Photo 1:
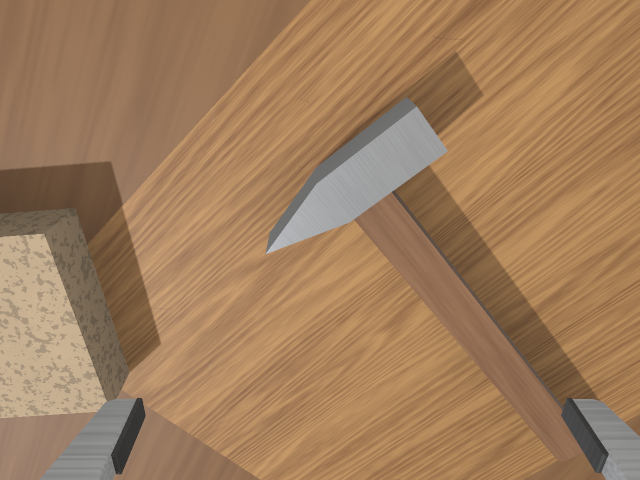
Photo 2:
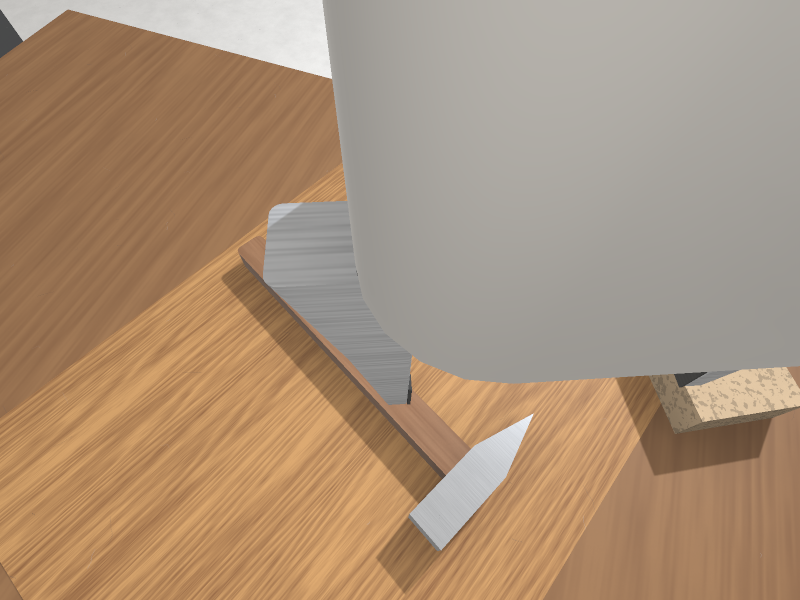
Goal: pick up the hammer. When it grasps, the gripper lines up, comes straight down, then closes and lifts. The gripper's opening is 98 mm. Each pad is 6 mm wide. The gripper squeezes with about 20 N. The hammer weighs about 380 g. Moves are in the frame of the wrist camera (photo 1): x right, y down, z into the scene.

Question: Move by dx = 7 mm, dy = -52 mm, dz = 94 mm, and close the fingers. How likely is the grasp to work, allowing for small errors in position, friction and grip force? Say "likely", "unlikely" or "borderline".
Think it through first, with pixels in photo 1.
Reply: Open fingertips: (241, 208) and (467, 209)
Their height above the table: 32 mm
Way in: clear.
Between the pads: nothing. They close 8 mm short of it.
Answer: unlikely
